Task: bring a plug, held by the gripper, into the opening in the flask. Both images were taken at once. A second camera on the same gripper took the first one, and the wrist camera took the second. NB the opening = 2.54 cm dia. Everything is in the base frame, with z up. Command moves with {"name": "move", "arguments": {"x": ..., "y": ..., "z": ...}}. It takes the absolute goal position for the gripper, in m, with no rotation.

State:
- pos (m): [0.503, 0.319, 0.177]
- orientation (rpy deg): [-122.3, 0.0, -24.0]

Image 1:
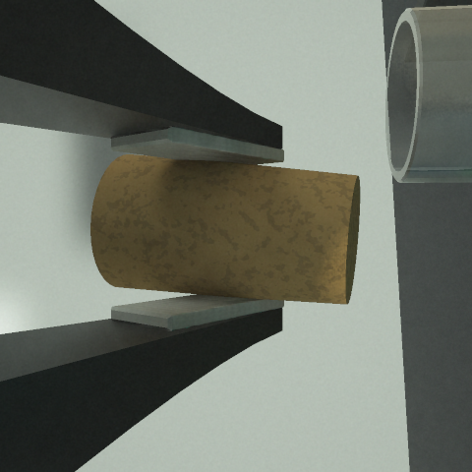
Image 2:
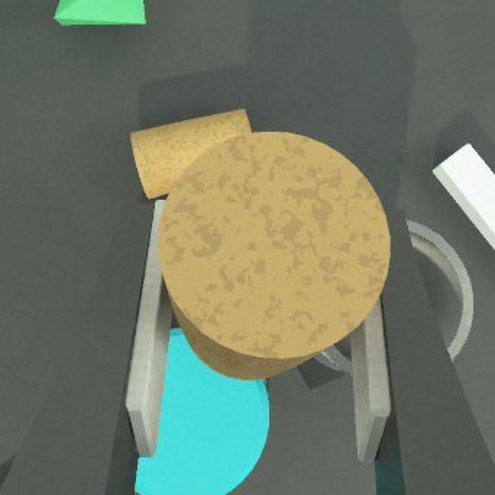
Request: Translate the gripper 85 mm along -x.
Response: {"name": "move", "arguments": {"x": 0.418, "y": 0.319, "z": 0.177}}
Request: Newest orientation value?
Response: [-122.3, 0.0, -24.0]
